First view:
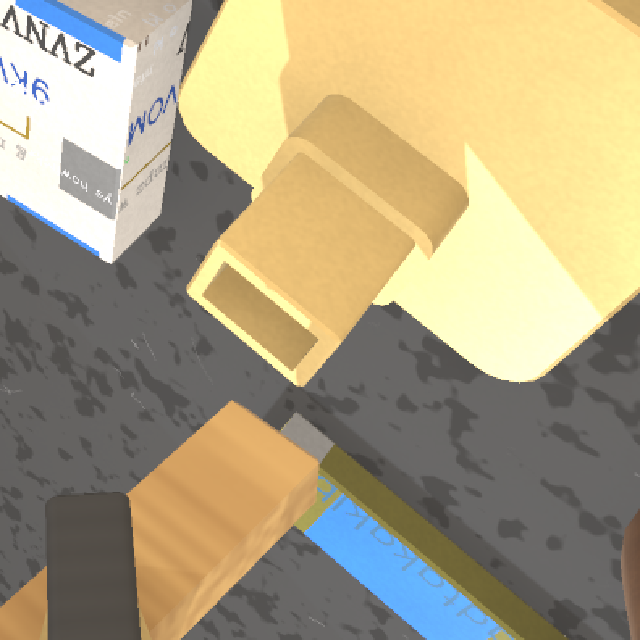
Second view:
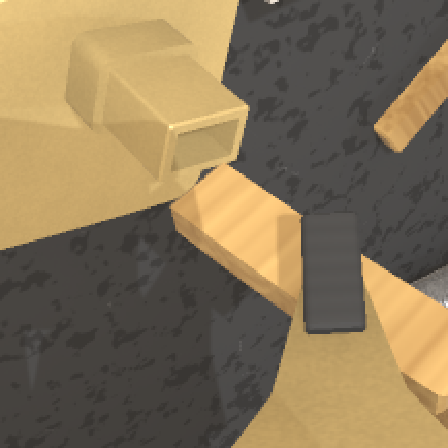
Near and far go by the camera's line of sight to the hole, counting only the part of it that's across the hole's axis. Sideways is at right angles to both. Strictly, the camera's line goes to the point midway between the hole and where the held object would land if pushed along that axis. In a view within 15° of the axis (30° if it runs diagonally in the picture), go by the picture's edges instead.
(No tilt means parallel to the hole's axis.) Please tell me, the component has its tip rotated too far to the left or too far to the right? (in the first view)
Too far to the right.

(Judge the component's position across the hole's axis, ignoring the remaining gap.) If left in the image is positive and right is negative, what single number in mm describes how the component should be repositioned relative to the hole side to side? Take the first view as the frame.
+9.4 mm

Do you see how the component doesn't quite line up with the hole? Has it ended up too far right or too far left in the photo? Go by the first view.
It's ended up too far right.

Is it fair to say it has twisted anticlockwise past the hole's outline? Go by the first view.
Yes

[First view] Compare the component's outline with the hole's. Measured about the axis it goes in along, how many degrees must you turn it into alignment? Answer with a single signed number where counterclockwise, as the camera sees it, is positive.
-22 degrees

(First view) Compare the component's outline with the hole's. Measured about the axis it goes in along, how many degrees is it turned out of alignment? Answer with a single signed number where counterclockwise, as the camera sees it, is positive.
+22 degrees
